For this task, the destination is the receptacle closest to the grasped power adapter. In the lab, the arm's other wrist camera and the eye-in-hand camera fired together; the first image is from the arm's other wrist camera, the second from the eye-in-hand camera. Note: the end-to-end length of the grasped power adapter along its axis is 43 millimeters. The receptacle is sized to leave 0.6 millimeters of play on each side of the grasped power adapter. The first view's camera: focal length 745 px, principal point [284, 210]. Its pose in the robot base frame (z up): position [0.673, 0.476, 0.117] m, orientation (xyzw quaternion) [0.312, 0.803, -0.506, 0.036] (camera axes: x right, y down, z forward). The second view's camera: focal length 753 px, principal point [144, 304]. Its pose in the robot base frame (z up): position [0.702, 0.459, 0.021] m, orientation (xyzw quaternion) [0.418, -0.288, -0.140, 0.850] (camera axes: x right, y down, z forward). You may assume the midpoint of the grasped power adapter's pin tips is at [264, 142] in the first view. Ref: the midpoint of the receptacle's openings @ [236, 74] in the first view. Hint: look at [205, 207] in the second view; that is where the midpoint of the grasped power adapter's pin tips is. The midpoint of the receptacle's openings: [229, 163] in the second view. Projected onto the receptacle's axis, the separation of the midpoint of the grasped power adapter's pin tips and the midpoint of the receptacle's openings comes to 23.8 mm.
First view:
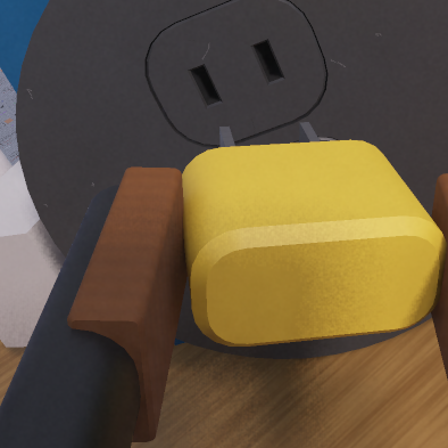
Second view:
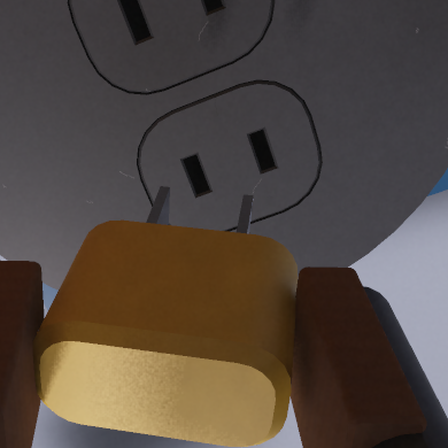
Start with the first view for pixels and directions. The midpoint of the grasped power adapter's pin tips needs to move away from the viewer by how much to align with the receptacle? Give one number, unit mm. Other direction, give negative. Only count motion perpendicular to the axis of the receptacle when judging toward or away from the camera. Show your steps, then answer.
The first view: tip at [264, 142], receptacle at [236, 74]
The second view: tip at [205, 207], receptacle at [229, 163]
Let g be the gap along the axis, d the offset away from the first view's camera, and s the offset to the right in the first view
s ≈ 6.1 mm
In the first view it looks 9.6 mm out along the axis: 0.37 g + 0.93 d - 0.05 s = 9.6
In the second view it looks 5.6 mm out along the axis: 0.37 g - 0.85 d - 0.37 s = 5.6
Solving: g = 23.9 mm, d = 1.2 mm
Answer: -1.2

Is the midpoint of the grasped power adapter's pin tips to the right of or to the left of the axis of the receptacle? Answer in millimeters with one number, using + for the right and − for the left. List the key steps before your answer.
Tip at [264, 142], receptacle at [236, 74]
Gap along the axis ≈ 23.8 mm
Pushed straight in, it lands at [268, 84]
Its miss has a component of 32.7 px to the right
Scale that way ≈ 5.39 px/mm
Offset = 32.7 / 5.39 = 6.1 mm
Answer: 6.1

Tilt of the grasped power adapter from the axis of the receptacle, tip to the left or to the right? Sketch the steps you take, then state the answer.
Tip at [264, 142]
30 mm back along its center line: [301, 232]
If it were straight, that would be at [256, 249]
The difference has a component of 41.9 px to the right
At about 8.01 px/mm, that's 41.9 / 8.01 = 5.2 mm
Its back end leans asin(5.2 / 30) = 10° that way, so its tip points to the left
Answer: left

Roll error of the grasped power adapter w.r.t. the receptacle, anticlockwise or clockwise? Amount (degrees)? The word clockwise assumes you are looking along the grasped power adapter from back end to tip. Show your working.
Across its tip, its midline runs from [219, 144] to [307, 139]
Matched to the receptacle, that would run from [223, 160] to [304, 123]
So it's rolled about 23° clockwise
Answer: 23° clockwise

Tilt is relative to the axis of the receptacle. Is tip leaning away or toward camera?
away

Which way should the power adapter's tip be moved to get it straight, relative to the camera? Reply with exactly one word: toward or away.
toward
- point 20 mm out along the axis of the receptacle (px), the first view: [228, 120]
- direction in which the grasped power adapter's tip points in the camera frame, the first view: [-0.18, -0.45, 0.87]
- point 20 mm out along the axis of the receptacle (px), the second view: [240, 209]
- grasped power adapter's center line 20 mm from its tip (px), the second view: [186, 279]
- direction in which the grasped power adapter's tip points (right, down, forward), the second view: [0.19, -0.58, 0.79]
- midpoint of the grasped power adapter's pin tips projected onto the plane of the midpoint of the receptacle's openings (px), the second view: [197, 153]
